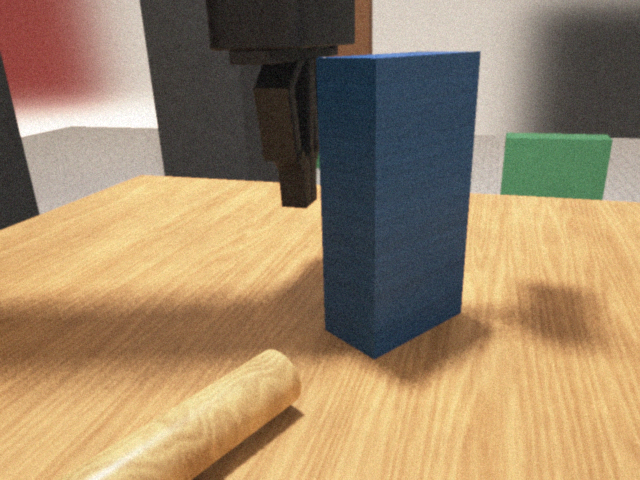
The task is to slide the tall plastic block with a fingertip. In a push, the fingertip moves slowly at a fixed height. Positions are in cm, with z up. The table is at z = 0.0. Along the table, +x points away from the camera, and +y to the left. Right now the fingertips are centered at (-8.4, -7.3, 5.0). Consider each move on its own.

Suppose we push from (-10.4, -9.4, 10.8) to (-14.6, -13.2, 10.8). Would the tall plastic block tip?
Yes.

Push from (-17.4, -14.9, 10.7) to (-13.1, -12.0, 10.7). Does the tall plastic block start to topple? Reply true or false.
true
